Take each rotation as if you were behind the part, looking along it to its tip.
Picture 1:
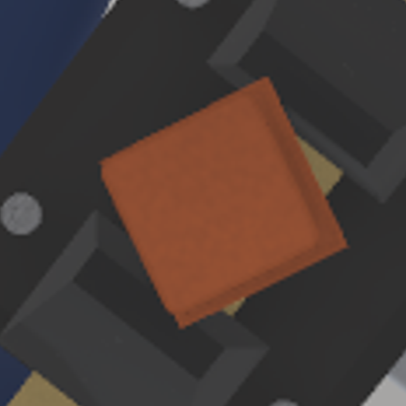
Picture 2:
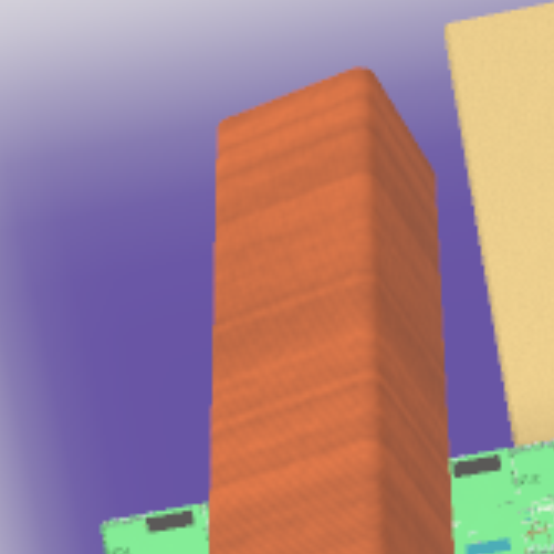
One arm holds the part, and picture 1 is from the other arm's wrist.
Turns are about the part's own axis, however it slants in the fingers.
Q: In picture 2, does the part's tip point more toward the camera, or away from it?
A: Away
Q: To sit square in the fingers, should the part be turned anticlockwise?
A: No
